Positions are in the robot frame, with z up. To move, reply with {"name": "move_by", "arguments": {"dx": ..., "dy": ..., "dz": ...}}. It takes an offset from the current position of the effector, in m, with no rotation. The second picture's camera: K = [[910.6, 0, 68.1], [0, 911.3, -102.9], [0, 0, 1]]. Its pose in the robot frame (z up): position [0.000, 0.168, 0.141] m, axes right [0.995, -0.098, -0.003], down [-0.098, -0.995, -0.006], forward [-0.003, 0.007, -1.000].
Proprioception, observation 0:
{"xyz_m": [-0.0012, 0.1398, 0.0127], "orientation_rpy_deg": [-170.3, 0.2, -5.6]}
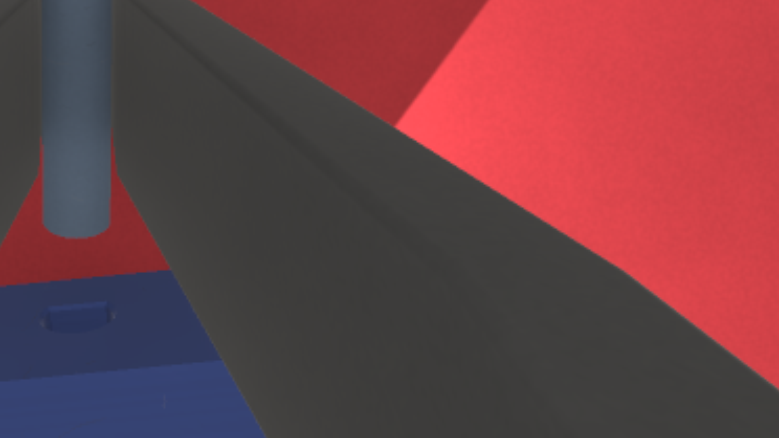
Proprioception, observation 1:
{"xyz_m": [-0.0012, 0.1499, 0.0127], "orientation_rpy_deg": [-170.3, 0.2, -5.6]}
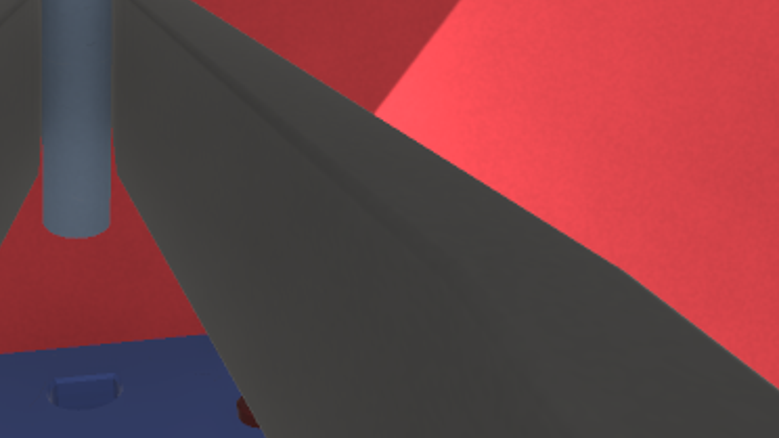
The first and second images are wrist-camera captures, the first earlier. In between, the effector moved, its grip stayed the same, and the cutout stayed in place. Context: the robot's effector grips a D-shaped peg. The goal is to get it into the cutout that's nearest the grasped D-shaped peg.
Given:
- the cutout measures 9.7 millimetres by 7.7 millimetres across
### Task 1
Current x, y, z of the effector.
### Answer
[-0.0012, 0.1499, 0.0127]
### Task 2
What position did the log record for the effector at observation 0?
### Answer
[-0.0012, 0.1398, 0.0127]
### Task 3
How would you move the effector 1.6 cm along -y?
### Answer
{"name": "move_by", "arguments": {"dx": 0.0000, "dy": -0.0160, "dz": 0.0000}}
